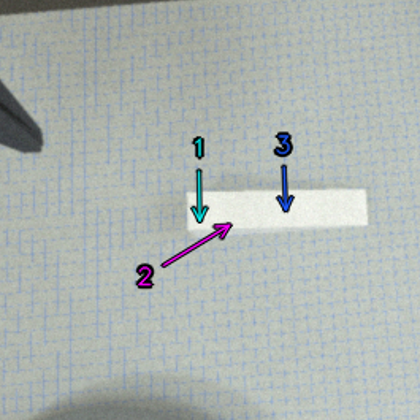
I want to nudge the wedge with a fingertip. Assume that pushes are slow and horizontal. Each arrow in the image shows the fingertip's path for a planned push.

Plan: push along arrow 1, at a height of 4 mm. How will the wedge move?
It slides, and turns counterclockwise by about 20° (seen from above).
